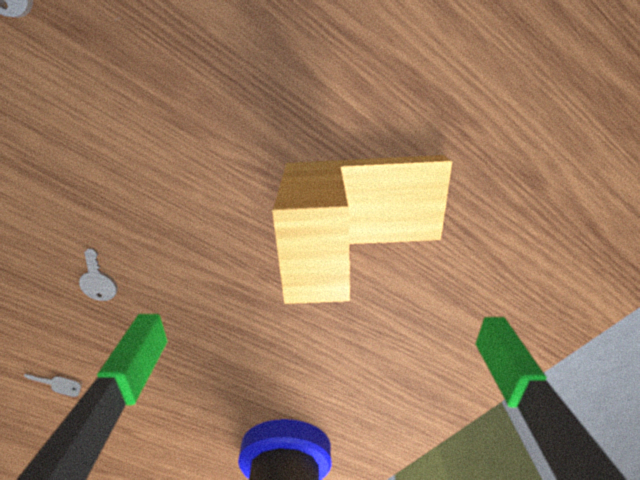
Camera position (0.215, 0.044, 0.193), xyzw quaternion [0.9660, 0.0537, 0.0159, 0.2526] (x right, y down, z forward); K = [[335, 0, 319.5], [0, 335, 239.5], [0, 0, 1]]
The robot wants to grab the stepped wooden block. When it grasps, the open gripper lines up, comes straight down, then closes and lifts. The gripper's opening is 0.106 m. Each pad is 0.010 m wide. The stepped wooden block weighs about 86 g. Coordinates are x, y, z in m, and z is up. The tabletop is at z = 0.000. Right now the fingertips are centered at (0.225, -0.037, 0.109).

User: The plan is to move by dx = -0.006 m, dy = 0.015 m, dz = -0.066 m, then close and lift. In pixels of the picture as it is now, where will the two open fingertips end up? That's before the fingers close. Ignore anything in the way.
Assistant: (202, 205) and (420, 207)

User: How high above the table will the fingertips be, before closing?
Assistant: 0.043 m

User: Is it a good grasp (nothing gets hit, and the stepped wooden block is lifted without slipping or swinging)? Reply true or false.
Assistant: true

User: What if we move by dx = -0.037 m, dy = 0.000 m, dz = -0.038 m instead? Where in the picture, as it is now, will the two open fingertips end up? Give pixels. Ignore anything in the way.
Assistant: (112, 257) and (359, 259)

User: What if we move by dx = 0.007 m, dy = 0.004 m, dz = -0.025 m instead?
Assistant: (205, 276) and (471, 279)

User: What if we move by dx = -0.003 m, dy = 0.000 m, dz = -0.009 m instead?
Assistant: (165, 309) and (460, 312)

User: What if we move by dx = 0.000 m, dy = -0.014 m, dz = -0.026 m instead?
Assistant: (193, 308) and (441, 310)
